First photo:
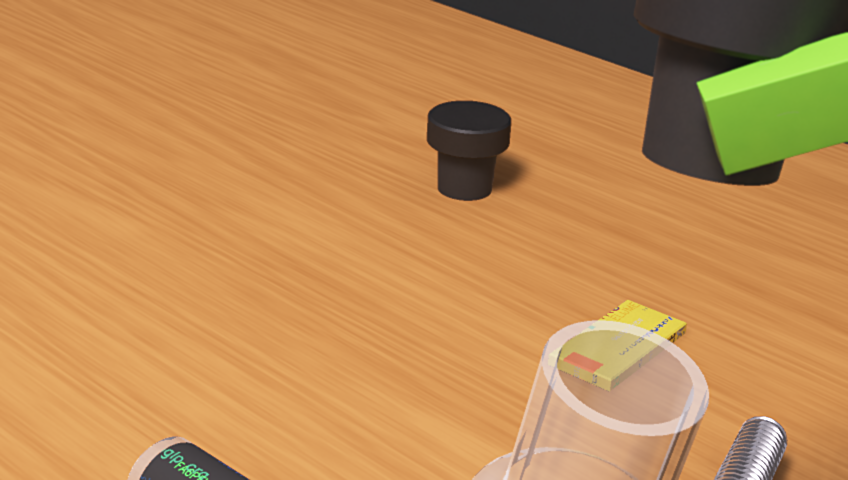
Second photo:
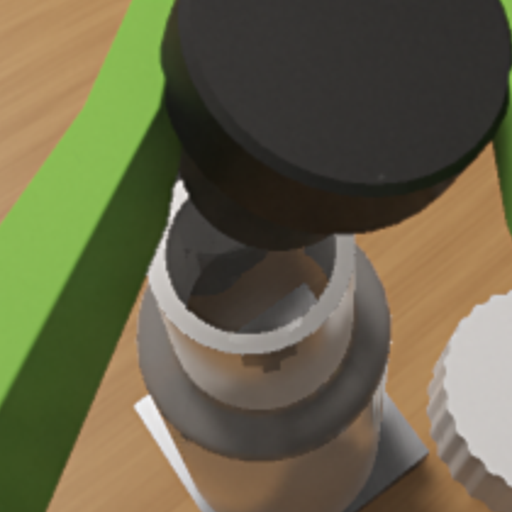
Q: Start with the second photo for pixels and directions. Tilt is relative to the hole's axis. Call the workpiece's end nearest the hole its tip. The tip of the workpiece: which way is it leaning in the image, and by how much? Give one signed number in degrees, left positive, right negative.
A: 16°

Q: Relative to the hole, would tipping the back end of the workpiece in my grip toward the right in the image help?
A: No

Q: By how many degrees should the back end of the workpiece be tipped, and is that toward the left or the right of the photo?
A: 16°, toward the left.

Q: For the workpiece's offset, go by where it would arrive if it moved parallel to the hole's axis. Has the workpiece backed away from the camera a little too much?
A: No

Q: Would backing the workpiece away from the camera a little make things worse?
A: No

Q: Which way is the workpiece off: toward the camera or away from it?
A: Toward the camera, 5.0 mm.

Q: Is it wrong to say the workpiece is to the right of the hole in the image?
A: No
